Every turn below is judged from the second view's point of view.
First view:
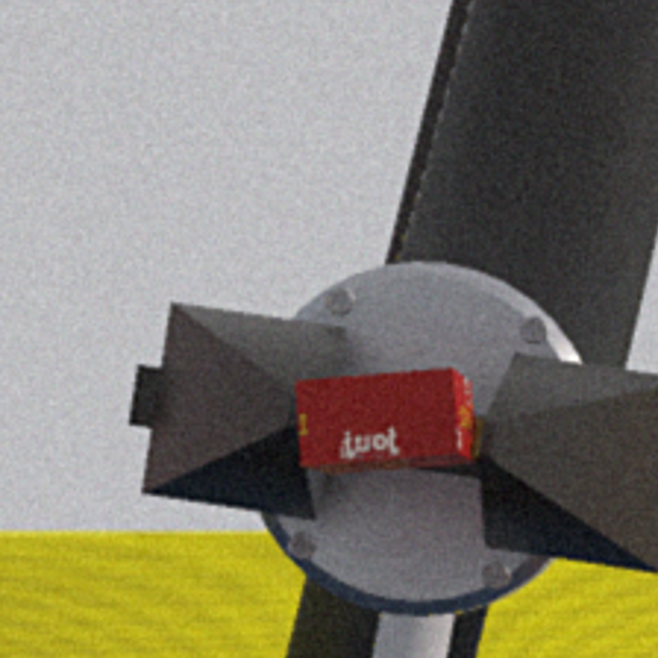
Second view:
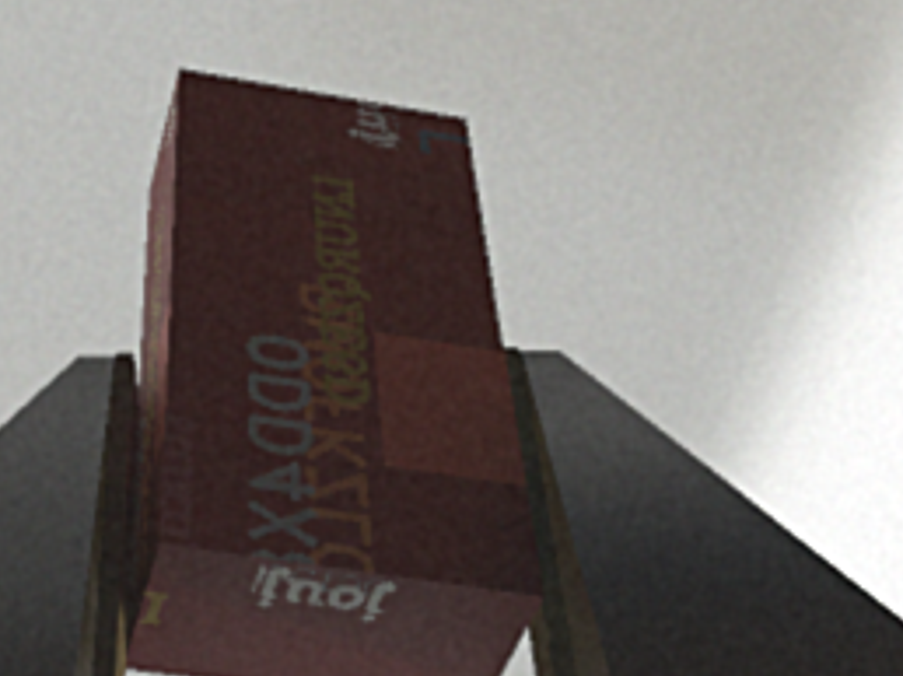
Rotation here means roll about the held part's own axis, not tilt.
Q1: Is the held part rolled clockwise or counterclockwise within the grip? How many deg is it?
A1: clockwise, 13 degrees
